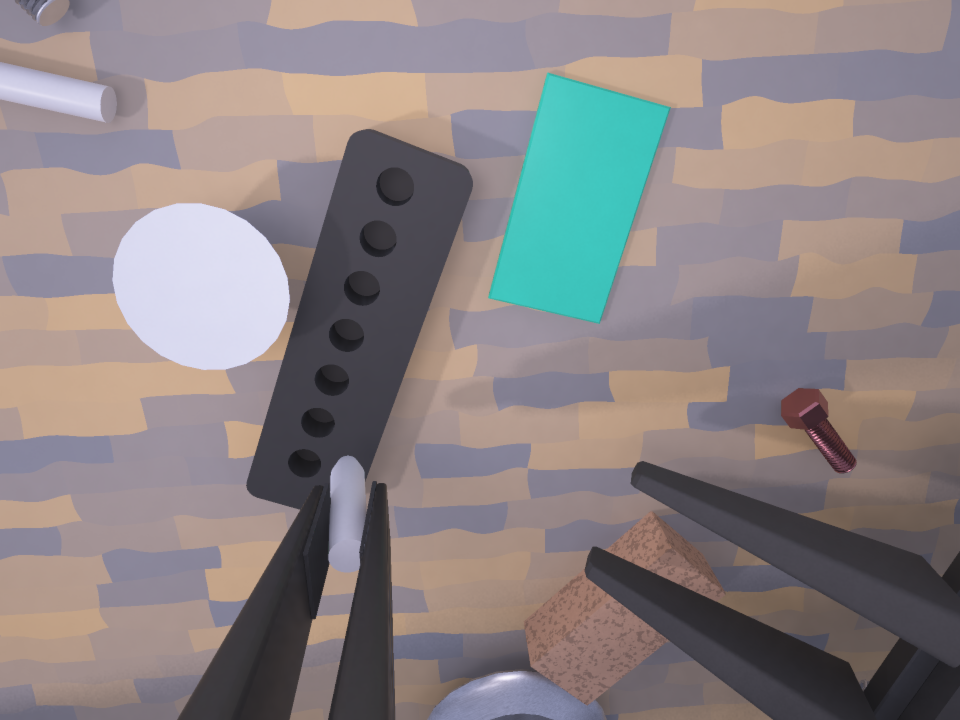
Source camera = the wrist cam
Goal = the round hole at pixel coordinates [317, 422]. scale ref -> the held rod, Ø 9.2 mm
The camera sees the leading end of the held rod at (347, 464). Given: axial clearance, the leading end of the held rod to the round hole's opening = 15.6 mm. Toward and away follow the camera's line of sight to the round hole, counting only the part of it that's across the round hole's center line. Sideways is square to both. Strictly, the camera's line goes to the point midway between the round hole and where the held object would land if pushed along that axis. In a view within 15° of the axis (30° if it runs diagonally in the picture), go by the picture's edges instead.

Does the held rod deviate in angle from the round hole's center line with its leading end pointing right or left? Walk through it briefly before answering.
Leading end at (347, 464)
30 mm back along its center line: (348, 527)
If it were straight, that would be at (330, 527)
The difference has a component of 16.8 px right
At about 4.14 px/mm, that's 16.8 / 4.14 = 4.1 mm
Its tail end leans asin(4.1 / 30) = 8° that way, so its leading end points left
Final answer: left

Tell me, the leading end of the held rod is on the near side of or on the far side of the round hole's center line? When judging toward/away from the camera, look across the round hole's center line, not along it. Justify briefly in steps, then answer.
Leading end at (347, 464), round hole at (317, 422)
Gap along the axis ≈ 15.6 mm
Pushed straight in, it lands at (354, 439)
Its miss has a component of 5.2 px to the far side
Scale that way ≈ 2.92 px/mm
Offset = 5.2 / 2.92 = 1.8 mm
Final answer: far side

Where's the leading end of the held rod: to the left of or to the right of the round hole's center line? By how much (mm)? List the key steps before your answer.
Leading end at (347, 464), round hole at (317, 422)
Gap along the axis ≈ 15.6 mm
Pushed straight in, it lands at (354, 439)
Its miss has a component of 39.8 px right
Scale that way ≈ 3.32 px/mm
Offset = 39.8 / 3.32 = 12.0 mm
Final answer: right, 12.0 mm

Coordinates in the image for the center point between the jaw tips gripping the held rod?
(353, 511)

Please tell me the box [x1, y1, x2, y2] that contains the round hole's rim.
[301, 407, 334, 437]

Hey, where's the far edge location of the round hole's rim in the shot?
(313, 436)
